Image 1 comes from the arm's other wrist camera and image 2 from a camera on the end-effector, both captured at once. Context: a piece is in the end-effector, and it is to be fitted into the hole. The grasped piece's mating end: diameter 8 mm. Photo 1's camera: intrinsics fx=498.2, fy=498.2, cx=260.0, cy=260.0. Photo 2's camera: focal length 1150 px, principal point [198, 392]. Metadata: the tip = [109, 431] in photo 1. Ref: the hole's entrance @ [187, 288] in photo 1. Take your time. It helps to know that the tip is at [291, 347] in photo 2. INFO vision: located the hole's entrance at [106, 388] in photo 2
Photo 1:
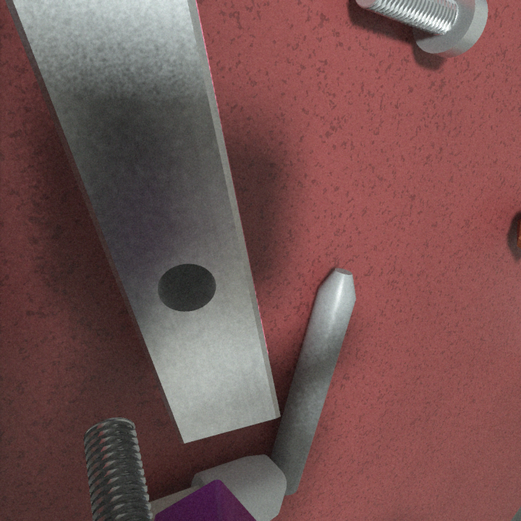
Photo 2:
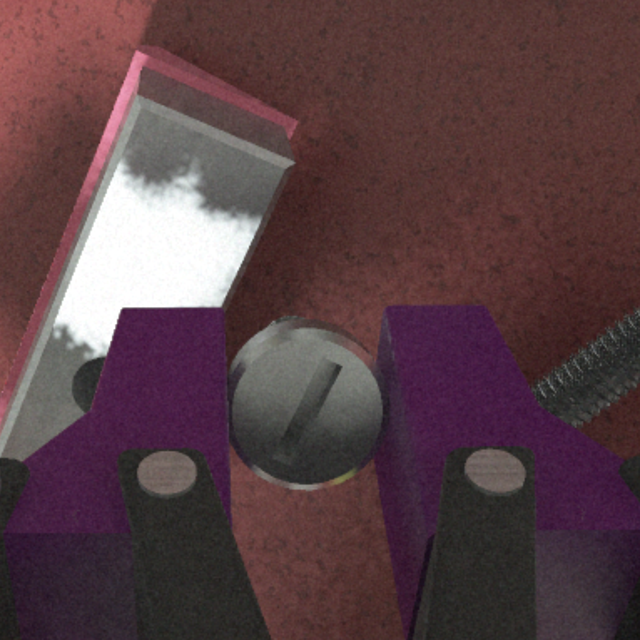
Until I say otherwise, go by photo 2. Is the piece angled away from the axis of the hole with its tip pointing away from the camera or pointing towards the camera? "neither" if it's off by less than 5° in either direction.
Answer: Away
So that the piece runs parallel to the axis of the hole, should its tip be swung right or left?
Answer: Left
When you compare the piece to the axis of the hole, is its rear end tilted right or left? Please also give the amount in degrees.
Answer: 2° left
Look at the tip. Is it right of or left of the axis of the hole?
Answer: Right
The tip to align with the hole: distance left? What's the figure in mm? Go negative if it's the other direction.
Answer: 22.6
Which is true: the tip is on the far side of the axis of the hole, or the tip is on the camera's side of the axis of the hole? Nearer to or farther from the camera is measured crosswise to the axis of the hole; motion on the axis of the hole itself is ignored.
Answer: Camera's side
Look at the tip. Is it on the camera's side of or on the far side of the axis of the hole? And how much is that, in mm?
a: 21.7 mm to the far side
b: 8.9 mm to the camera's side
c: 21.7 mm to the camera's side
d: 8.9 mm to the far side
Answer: b
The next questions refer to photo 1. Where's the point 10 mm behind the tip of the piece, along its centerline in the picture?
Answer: [118, 492]
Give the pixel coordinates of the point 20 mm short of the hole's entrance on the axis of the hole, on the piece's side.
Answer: [199, 383]
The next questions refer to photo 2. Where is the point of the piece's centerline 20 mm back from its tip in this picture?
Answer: [300, 384]
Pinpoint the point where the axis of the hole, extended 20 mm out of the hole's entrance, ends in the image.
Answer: [95, 466]
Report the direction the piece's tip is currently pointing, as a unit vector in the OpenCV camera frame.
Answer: [0.04, -0.22, 0.97]
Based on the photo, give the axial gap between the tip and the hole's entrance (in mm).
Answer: 8.0
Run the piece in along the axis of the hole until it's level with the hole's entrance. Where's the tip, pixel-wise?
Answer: [286, 321]
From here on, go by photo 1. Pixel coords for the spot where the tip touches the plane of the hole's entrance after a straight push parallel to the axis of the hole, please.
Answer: [112, 393]
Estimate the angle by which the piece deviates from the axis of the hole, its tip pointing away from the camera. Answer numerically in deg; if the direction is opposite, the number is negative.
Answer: -9
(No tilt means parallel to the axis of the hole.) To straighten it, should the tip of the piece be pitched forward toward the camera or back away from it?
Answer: The tip should be pitched back away from the camera.
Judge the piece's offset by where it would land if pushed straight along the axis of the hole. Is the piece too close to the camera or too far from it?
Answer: Too far
